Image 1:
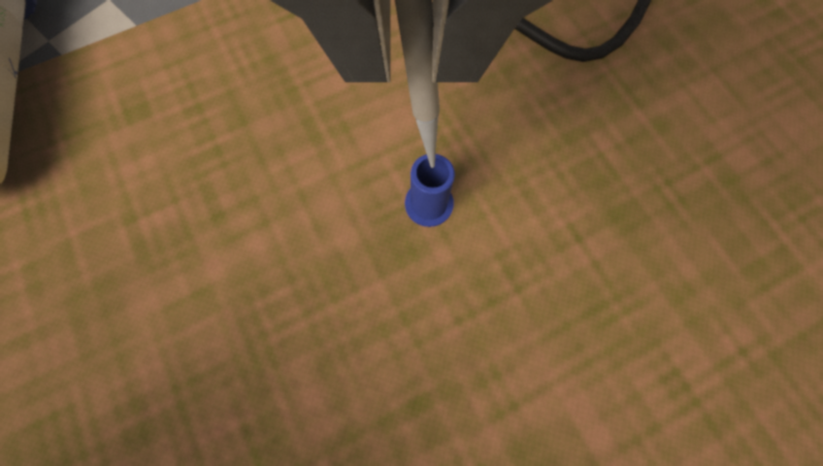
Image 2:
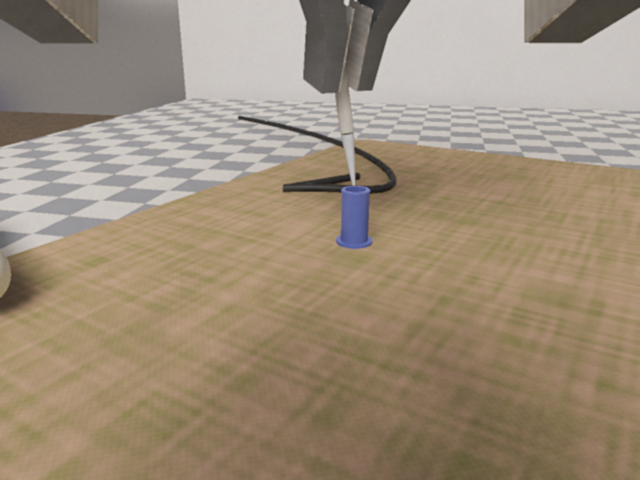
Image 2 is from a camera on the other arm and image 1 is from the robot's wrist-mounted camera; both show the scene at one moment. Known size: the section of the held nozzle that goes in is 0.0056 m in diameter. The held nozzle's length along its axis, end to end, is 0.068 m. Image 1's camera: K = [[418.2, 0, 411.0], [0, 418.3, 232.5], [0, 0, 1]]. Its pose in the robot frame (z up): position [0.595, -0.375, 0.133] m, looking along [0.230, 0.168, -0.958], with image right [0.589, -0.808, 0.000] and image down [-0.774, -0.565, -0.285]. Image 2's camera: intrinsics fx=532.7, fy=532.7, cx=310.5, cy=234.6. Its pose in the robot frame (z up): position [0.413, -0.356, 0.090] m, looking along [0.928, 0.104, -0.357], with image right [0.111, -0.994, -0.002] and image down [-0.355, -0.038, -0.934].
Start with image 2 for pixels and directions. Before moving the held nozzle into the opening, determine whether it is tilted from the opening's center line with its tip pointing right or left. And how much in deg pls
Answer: 9 degrees right
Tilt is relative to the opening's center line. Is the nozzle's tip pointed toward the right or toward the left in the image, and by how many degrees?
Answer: Toward the right, 9°
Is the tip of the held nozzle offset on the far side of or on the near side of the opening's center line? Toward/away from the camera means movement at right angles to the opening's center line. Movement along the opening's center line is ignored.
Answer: Far side
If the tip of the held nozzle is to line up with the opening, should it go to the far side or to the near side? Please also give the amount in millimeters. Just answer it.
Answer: 1.1 mm to the near side
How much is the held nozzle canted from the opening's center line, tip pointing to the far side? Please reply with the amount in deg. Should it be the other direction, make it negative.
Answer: -1
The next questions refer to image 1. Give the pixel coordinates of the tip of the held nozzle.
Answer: (432, 165)
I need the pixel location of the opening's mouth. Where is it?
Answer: (432, 172)
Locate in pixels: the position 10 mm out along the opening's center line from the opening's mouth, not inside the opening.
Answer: (434, 156)
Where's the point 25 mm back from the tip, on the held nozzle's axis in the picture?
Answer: (425, 106)
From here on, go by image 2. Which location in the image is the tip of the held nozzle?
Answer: (353, 185)
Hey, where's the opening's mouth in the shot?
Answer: (355, 189)
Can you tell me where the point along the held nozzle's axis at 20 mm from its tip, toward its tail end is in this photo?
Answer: (348, 140)
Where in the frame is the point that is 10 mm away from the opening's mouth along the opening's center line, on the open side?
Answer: (356, 167)
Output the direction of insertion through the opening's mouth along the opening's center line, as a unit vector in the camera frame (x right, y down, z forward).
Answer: [0.00, 0.93, 0.36]
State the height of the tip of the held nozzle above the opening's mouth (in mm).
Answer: 1.5
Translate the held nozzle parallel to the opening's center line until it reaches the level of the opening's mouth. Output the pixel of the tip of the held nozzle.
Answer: (353, 188)
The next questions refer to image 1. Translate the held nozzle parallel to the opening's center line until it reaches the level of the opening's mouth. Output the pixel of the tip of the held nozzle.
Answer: (432, 168)
